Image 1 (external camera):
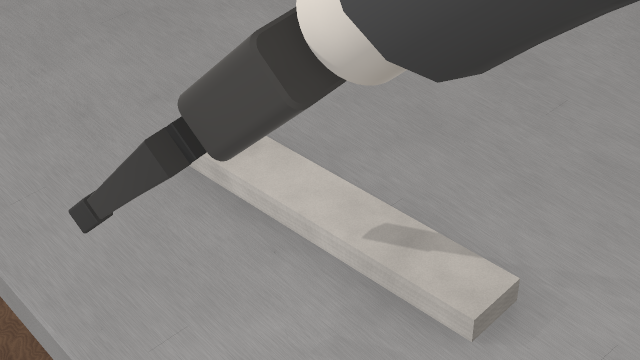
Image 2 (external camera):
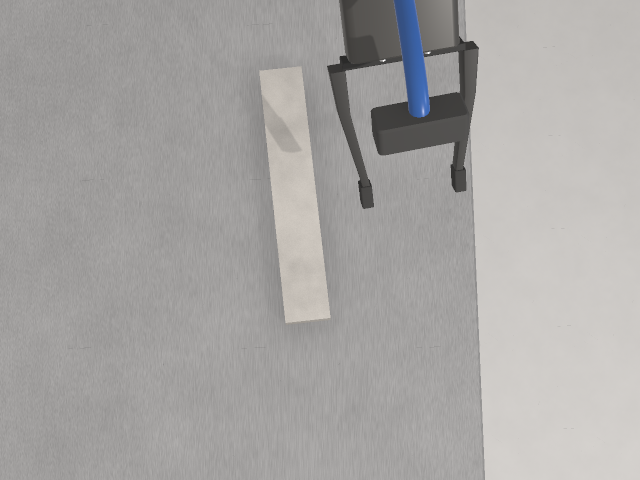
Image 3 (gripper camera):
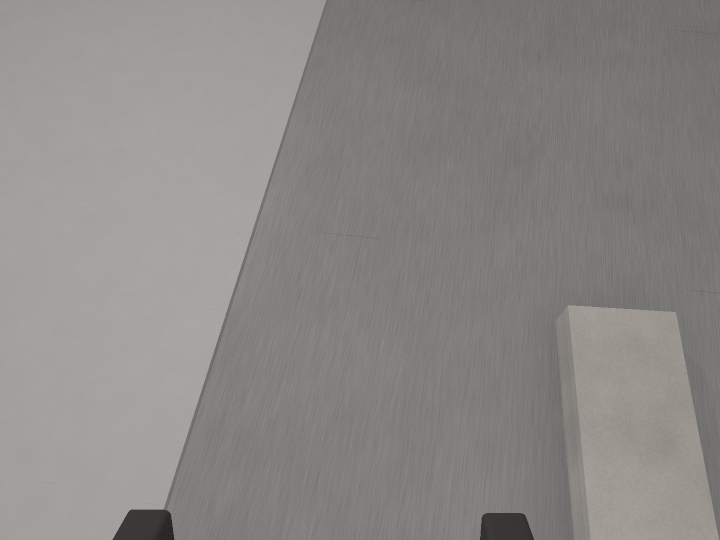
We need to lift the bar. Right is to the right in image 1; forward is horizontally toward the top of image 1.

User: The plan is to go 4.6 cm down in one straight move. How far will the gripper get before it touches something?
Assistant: All the way
